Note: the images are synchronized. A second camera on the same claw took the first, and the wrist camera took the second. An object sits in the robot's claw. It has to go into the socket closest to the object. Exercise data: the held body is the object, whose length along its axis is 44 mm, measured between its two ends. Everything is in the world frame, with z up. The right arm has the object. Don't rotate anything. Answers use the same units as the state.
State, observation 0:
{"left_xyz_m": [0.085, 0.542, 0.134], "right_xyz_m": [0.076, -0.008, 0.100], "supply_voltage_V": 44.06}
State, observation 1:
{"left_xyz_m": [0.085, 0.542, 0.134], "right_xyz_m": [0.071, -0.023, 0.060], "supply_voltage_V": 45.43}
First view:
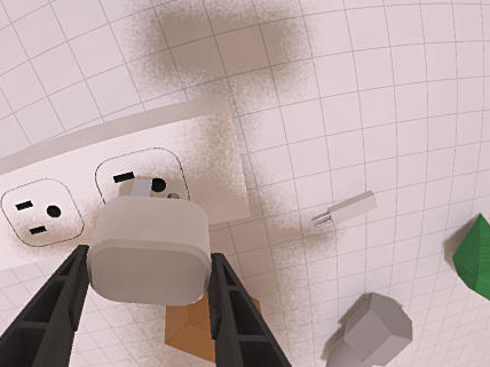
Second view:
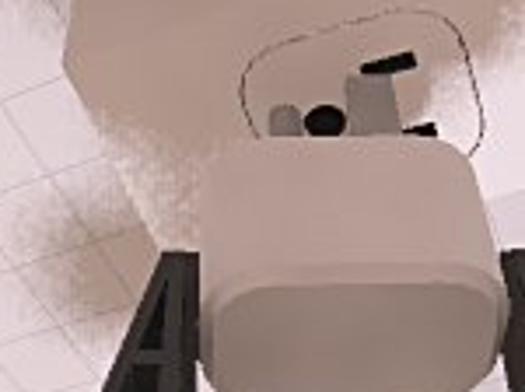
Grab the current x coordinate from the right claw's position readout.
0.071
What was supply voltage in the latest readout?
45.43 V
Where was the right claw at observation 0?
[0.076, -0.008, 0.100]
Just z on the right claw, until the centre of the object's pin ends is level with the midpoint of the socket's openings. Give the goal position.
[0.071, -0.023, 0.057]
